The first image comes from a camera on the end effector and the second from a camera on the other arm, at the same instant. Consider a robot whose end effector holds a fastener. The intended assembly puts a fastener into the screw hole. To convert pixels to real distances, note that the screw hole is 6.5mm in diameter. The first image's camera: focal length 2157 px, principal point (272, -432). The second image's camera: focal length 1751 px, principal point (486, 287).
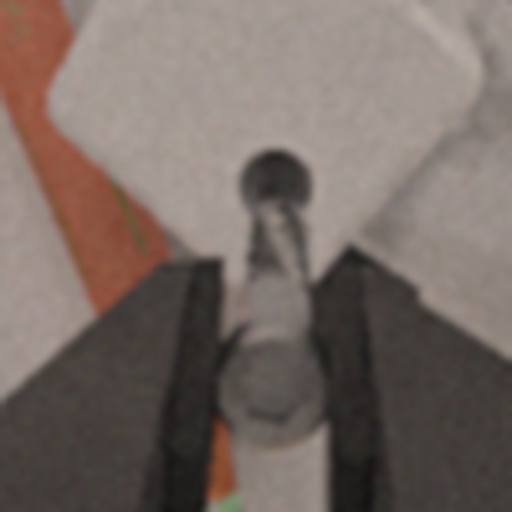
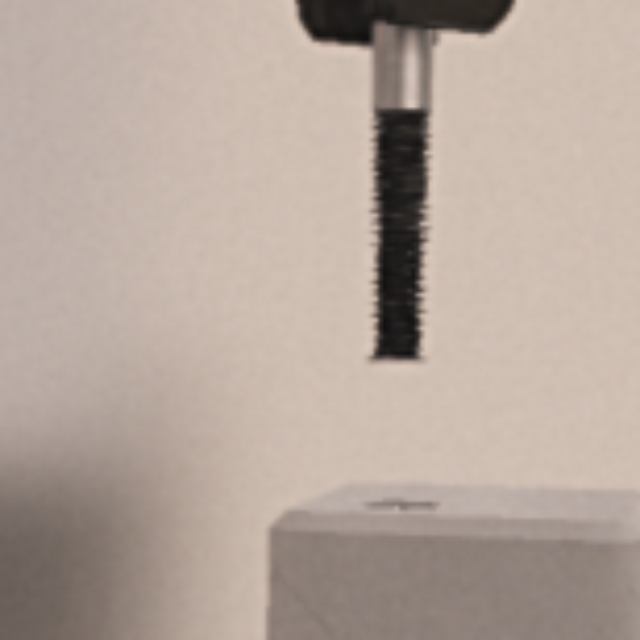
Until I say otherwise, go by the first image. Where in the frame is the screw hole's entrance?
(275, 186)

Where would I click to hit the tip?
(279, 230)

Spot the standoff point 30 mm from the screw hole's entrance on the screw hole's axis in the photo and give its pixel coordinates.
(270, 296)

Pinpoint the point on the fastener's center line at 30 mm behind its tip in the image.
(273, 358)

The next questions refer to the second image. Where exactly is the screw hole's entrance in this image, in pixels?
(398, 504)

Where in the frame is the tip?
(397, 361)

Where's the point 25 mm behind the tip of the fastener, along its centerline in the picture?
(403, 41)

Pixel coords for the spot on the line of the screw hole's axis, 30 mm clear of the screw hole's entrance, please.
(405, 121)

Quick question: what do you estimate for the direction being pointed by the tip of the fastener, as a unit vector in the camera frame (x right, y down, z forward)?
[-0.02, 1.00, -0.02]

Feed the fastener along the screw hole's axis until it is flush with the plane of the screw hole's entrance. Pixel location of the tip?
(395, 505)

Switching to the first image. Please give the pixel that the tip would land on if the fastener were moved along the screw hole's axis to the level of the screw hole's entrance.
(280, 193)
